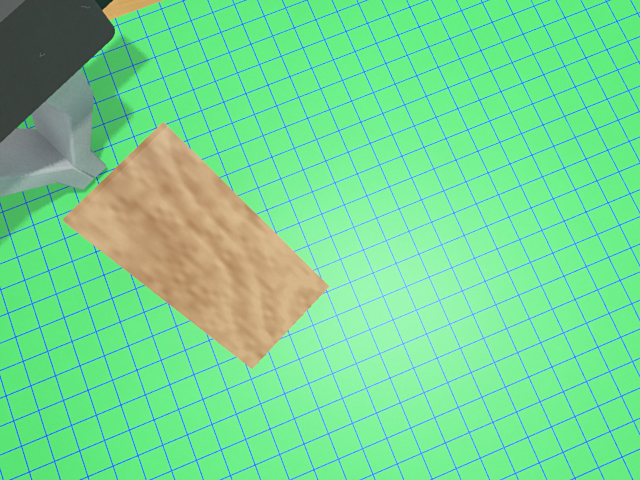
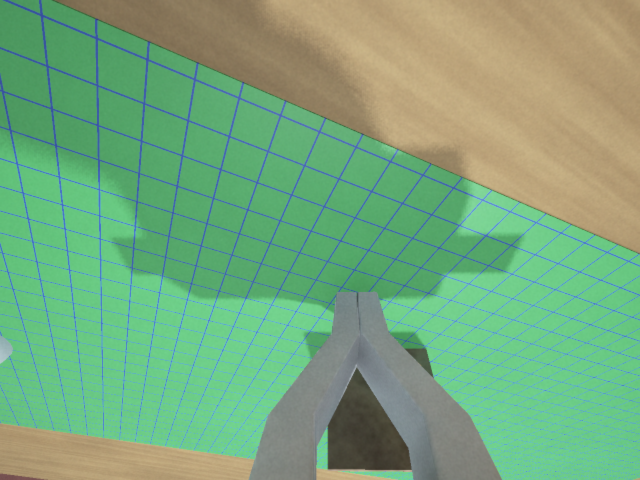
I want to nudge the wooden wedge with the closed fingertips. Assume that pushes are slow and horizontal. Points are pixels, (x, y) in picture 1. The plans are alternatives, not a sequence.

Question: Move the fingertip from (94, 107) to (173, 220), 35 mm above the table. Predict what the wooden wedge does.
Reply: It slides along with almost no turn.

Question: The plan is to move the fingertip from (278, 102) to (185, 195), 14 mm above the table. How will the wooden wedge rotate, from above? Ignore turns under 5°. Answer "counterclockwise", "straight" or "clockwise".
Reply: counterclockwise

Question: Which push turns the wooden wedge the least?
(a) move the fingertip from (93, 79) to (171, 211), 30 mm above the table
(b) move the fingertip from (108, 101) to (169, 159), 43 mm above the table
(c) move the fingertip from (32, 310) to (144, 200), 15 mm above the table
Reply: (a)
